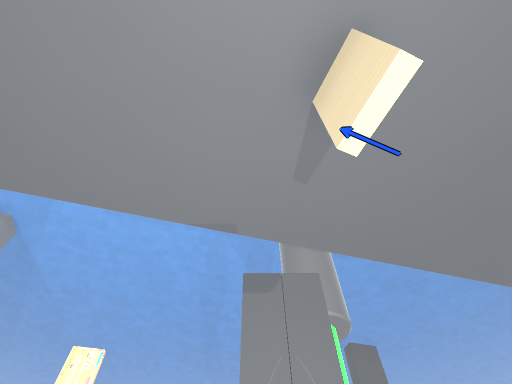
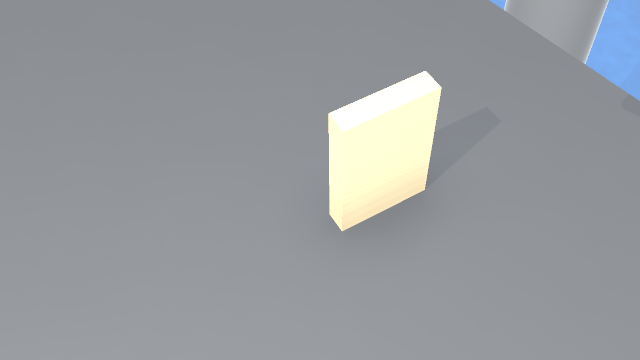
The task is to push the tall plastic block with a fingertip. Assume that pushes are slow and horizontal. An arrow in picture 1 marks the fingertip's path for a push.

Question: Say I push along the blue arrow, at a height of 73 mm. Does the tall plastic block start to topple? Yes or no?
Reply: Yes
